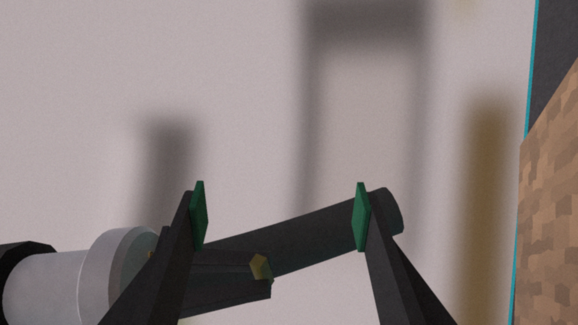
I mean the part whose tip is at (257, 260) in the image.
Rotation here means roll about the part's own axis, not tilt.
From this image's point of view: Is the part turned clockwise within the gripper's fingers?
yes

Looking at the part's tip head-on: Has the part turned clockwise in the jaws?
yes
